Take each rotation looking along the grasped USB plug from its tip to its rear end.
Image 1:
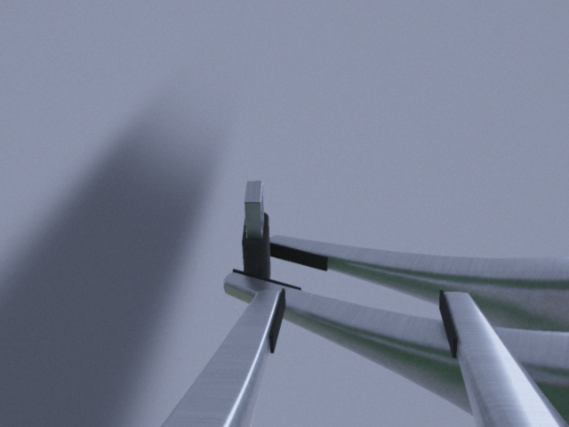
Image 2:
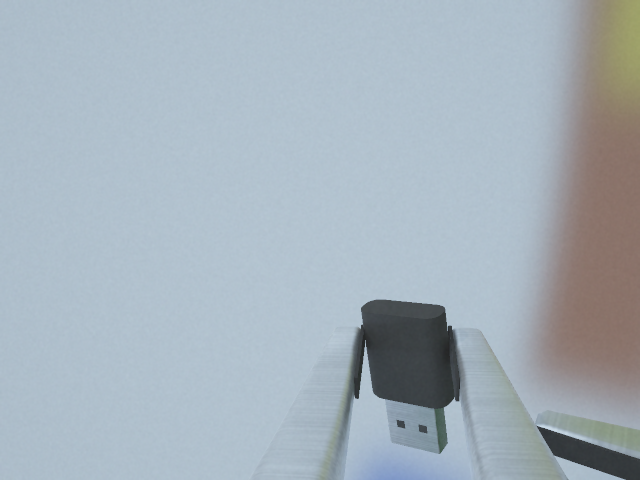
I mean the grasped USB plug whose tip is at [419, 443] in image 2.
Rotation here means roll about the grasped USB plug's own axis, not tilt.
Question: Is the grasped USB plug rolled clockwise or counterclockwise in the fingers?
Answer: Counterclockwise
